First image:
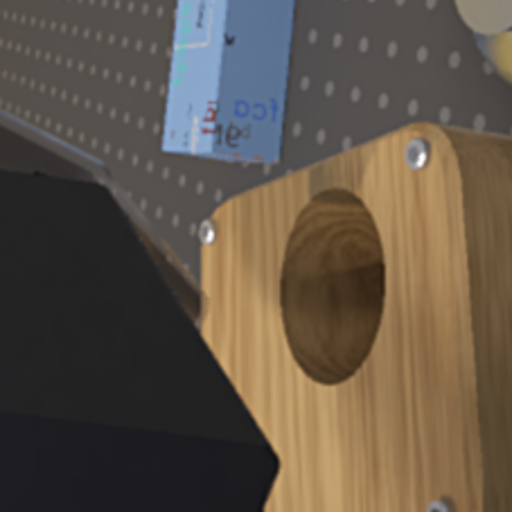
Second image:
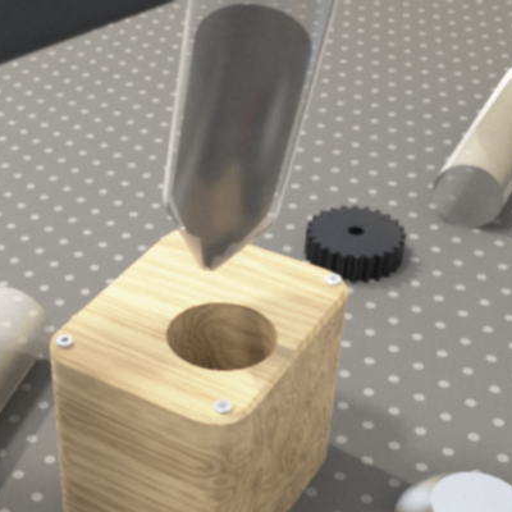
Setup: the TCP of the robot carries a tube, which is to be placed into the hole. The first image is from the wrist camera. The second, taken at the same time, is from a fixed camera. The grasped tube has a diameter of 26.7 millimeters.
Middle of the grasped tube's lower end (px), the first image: [192, 312]
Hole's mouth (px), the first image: [329, 285]
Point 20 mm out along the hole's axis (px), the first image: [193, 263]
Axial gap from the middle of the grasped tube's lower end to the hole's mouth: 18 mm
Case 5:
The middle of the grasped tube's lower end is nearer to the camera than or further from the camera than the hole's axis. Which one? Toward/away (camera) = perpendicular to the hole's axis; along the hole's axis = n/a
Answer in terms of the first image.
Further
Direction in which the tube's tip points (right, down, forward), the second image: [-0.03, 0.53, 0.85]
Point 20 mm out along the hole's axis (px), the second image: [224, 270]
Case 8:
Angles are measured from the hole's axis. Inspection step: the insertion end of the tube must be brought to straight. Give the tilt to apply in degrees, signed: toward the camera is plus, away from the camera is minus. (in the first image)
10°
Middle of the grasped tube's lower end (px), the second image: [208, 260]
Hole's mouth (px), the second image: [221, 335]
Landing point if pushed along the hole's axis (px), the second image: [206, 319]
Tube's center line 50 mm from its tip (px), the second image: [238, 115]
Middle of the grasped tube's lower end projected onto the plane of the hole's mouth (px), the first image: [318, 332]
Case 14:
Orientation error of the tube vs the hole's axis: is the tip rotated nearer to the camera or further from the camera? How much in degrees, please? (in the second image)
Further, 18 degrees
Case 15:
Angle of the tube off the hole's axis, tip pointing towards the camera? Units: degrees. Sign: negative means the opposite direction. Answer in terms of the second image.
-18
